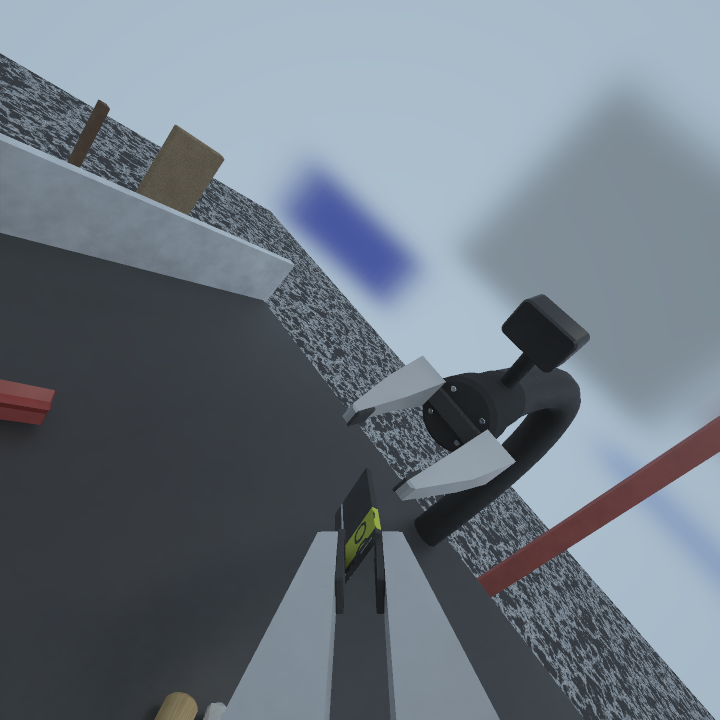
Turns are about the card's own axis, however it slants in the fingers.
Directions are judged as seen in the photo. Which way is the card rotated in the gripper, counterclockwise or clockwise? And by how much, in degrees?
Clockwise, 30 degrees

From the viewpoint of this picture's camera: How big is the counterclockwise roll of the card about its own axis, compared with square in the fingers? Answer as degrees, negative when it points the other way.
-30

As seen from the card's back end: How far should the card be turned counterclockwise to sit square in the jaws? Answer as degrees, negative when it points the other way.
30

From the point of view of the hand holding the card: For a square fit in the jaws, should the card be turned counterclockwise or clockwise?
Counterclockwise
